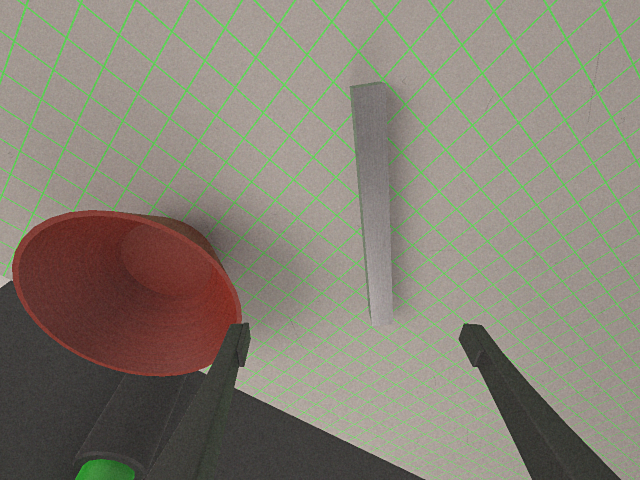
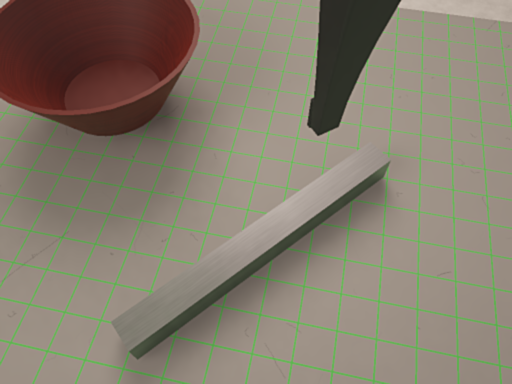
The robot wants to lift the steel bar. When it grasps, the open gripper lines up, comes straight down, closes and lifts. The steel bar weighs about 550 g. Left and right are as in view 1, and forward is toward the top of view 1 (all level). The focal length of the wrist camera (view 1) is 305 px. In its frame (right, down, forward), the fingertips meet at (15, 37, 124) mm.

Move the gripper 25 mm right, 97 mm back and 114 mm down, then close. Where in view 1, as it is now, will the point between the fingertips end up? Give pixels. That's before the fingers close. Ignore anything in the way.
(362, 310)

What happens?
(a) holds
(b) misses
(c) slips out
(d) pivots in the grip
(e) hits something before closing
d
